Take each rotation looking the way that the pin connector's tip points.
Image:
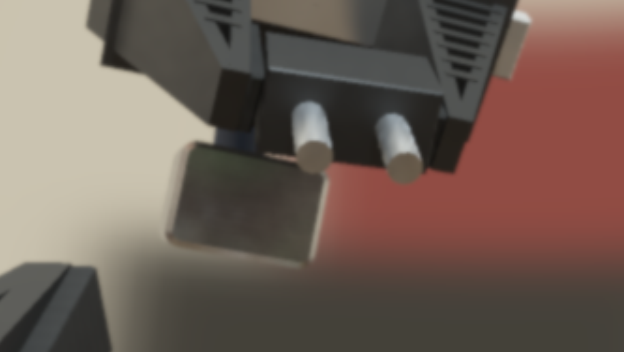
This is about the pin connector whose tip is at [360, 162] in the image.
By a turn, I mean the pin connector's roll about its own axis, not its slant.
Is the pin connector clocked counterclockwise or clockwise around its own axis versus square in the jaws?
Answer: clockwise
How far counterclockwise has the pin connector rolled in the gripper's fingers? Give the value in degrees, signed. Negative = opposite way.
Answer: -5
